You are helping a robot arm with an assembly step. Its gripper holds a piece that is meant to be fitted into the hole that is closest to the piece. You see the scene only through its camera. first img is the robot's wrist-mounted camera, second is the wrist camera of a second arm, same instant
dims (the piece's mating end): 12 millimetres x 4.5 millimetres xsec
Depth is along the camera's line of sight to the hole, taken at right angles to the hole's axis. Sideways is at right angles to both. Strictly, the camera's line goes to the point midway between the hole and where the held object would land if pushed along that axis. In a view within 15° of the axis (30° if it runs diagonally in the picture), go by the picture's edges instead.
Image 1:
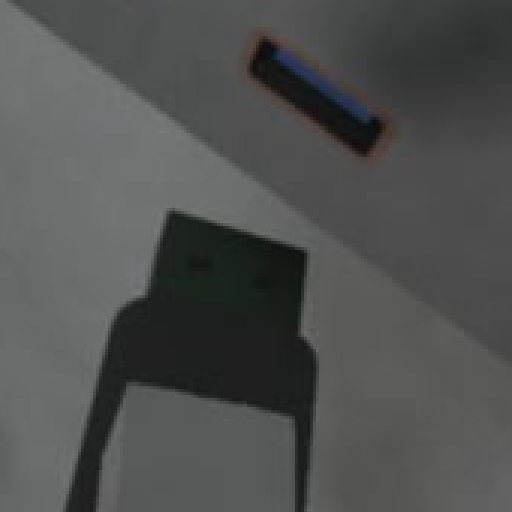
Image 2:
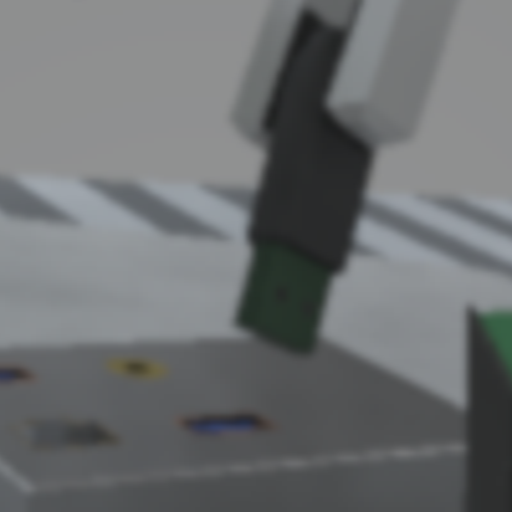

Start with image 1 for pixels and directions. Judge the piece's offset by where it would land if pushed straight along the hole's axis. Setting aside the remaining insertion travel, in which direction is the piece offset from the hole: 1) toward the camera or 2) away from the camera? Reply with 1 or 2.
2
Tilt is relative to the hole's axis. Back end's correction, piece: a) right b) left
b
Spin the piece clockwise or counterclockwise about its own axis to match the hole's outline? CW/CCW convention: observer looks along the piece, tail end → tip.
clockwise
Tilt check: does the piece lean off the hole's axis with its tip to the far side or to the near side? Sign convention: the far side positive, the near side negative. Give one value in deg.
22
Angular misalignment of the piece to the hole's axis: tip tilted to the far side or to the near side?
far side
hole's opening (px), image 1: (315, 97)
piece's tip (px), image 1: (232, 247)
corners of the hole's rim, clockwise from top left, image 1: (262, 34), (387, 124), (366, 159), (246, 71)
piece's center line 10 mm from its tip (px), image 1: (218, 330)
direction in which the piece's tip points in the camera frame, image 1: [0.09, -0.70, 0.71]
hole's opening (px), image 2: (226, 423)
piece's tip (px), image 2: (273, 341)
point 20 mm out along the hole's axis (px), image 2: (246, 284)
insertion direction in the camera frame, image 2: [-0.13, 0.93, 0.34]
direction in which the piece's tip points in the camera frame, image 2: [-0.25, 0.96, -0.14]
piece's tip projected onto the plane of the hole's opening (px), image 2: (258, 435)
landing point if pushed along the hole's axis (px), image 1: (315, 145)
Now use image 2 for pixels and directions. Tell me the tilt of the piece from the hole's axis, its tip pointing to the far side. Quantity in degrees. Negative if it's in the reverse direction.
-28
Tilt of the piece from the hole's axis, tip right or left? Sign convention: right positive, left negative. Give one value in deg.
-6
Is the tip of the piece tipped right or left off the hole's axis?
left
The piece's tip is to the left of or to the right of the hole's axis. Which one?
right
